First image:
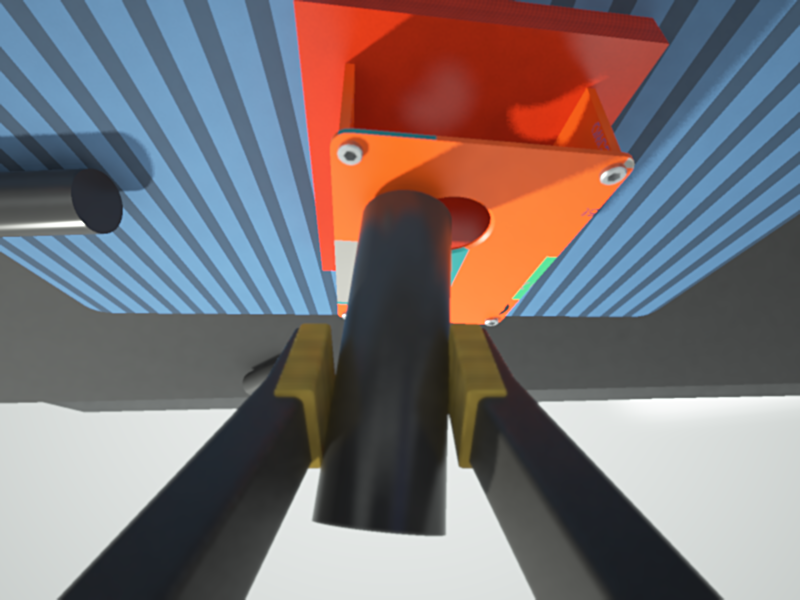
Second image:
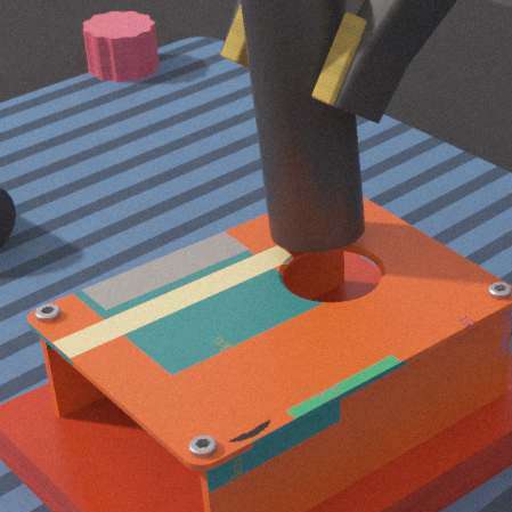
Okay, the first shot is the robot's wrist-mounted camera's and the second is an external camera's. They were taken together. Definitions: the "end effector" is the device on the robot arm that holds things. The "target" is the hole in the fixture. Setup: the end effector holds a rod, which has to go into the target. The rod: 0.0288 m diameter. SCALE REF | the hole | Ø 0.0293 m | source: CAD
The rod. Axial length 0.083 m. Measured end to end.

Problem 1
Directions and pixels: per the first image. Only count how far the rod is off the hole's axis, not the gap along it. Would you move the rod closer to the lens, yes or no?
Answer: No
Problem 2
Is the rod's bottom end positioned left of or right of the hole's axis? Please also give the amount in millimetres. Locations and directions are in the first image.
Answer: left, 13.6 mm
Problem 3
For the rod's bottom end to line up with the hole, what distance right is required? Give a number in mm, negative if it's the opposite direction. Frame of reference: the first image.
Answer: +13.6
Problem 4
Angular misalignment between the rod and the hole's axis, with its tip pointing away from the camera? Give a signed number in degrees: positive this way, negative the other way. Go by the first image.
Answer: +1.0
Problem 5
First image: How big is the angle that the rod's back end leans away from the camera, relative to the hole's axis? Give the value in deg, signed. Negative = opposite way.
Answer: -1.0
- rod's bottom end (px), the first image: [406, 222]
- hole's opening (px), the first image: [448, 228]
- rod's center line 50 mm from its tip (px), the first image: [392, 375]
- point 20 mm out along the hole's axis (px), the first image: [452, 278]
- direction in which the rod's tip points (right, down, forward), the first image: [0.09, -0.88, 0.47]
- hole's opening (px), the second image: [332, 272]
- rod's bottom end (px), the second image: [317, 229]
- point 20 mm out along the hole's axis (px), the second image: [330, 214]
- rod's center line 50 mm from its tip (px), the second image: [301, 74]
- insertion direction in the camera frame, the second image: [-0.05, 0.83, 0.56]
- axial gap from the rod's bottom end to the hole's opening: 4.6 mm
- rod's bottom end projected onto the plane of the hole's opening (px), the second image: [318, 242]
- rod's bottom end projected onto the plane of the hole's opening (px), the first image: [406, 211]
